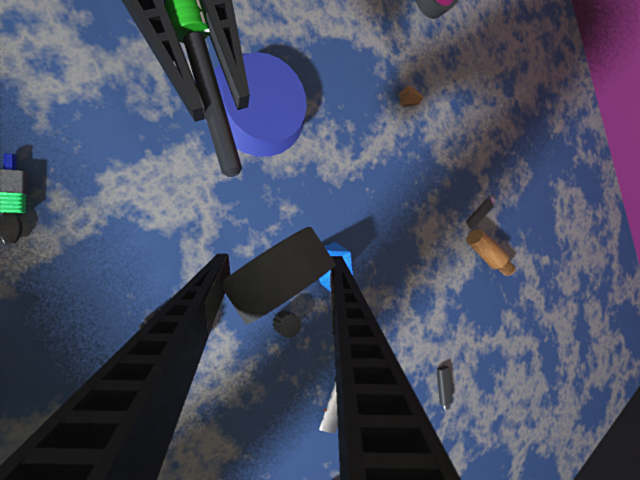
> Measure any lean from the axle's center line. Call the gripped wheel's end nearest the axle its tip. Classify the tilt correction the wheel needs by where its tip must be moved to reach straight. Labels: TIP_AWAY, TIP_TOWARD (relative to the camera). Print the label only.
TIP_TOWARD
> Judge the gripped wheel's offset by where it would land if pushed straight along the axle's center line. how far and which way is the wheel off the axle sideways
3.6 mm right
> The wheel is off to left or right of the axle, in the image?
Right
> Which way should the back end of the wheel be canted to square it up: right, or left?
It should be canted left.
